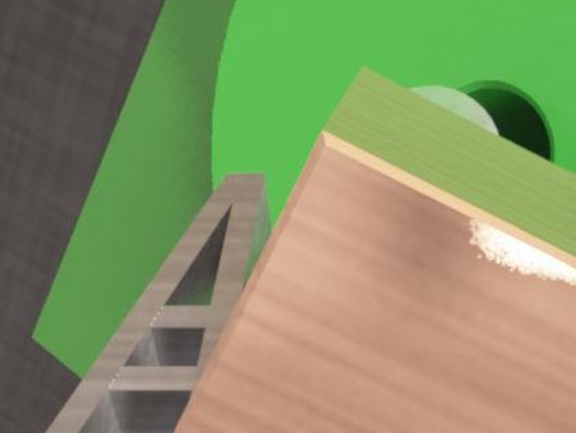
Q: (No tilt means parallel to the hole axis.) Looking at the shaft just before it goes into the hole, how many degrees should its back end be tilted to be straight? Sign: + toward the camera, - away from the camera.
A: -27°
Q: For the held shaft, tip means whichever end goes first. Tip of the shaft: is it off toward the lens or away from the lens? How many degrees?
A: Away from the lens, 27°
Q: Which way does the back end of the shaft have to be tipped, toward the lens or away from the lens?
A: Away from the lens
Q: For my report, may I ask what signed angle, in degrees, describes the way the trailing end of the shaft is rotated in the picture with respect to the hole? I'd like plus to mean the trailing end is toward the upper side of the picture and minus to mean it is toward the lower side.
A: -9°
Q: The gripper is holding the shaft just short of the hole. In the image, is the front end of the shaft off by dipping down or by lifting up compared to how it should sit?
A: up
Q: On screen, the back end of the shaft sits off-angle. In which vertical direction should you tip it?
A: Up
